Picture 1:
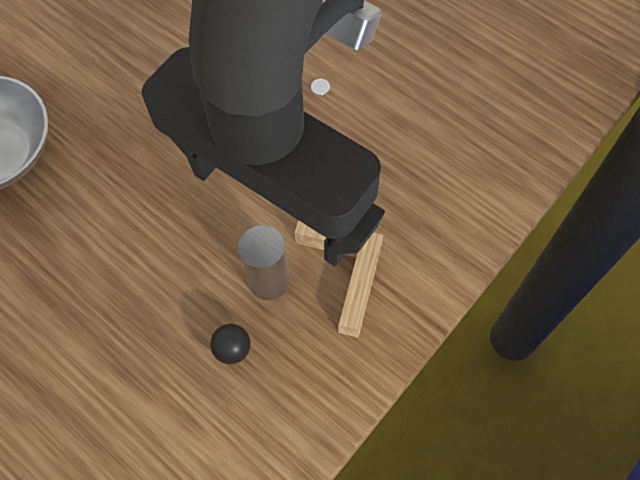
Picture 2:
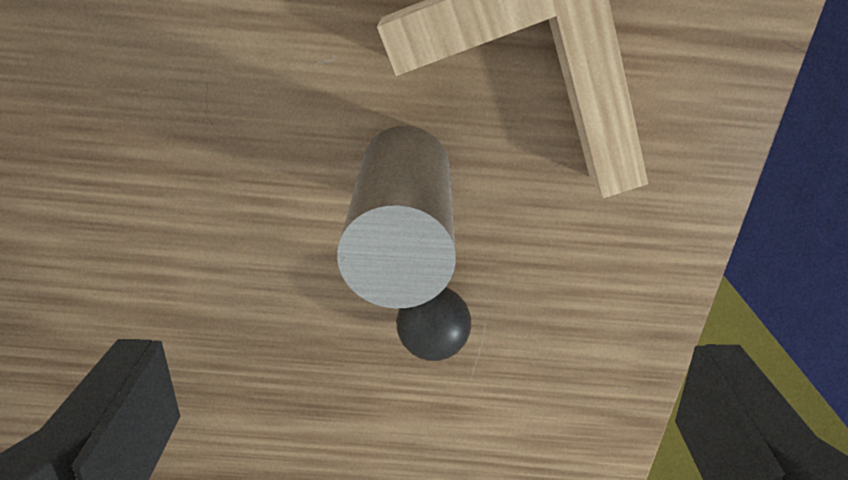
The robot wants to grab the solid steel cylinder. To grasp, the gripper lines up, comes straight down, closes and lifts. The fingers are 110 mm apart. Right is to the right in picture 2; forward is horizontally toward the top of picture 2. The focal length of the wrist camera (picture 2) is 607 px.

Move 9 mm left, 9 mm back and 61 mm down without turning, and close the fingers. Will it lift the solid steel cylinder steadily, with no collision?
No

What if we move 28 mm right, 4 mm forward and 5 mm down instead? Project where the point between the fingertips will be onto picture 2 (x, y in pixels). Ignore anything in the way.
[555, 351]
